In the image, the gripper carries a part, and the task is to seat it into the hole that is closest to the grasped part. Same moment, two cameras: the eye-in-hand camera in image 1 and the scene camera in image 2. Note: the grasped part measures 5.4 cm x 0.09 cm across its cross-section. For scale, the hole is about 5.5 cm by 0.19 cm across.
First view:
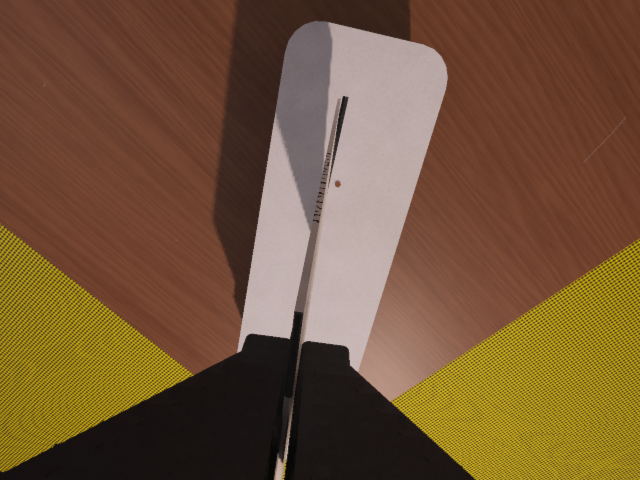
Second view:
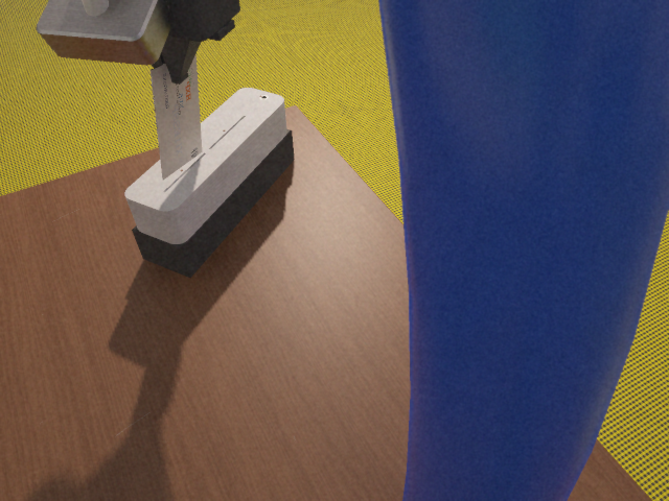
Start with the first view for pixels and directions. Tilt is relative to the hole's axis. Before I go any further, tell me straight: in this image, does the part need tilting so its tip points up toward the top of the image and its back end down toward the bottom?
No
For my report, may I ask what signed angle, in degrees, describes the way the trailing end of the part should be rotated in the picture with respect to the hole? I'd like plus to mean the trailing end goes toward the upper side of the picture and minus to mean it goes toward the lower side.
+11.1°
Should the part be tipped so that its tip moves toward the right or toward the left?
Its tip should move toward the left.
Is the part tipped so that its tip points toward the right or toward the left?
Its tip points toward the right.
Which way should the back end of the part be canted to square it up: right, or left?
It should be canted right.
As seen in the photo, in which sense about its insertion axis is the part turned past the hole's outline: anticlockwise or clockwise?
anticlockwise
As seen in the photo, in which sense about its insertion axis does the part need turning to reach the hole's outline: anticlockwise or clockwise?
clockwise
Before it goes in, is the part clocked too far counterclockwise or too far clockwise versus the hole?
counterclockwise
